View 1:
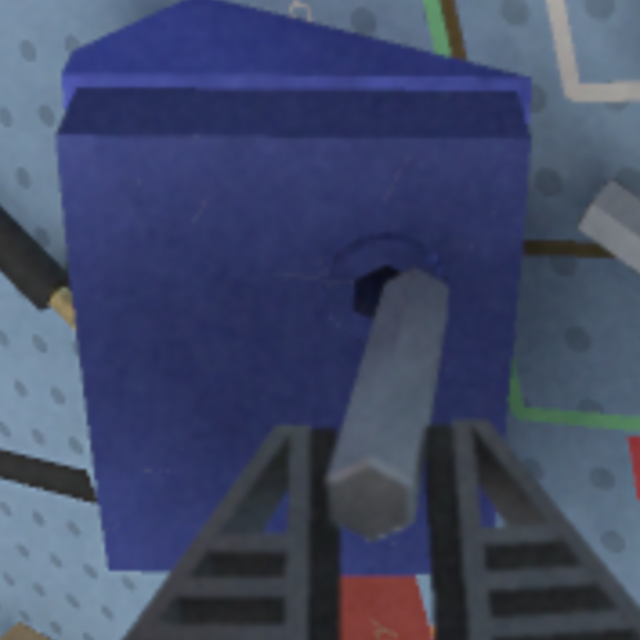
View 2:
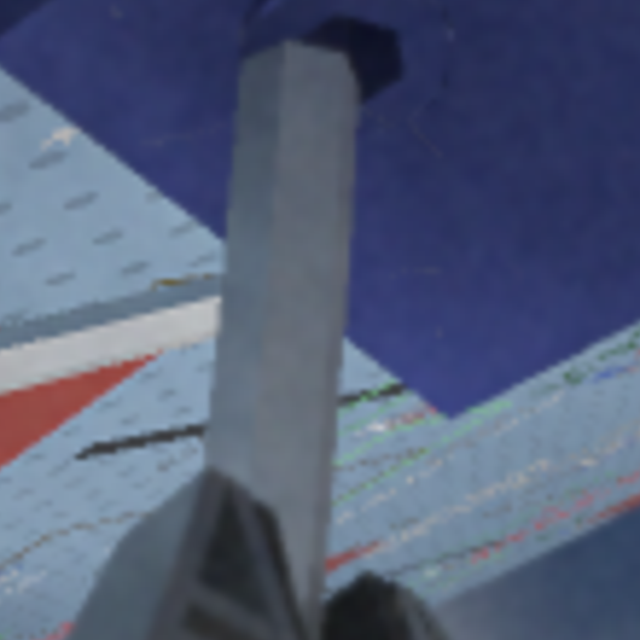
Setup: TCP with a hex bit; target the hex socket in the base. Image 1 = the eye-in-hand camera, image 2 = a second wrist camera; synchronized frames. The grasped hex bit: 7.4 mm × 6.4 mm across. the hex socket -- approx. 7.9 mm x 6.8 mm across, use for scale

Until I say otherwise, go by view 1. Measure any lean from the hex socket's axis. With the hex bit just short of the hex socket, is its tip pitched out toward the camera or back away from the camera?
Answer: Back away from the camera
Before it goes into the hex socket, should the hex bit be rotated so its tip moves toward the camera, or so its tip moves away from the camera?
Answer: It should be rotated so its tip moves toward the camera.
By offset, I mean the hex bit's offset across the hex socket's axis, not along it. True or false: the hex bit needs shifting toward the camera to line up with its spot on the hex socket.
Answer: False
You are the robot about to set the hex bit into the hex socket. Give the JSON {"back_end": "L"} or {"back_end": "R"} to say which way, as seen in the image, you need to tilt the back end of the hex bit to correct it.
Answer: {"back_end": "R"}
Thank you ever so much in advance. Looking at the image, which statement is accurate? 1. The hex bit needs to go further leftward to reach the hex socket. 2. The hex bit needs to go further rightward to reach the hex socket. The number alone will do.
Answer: 1
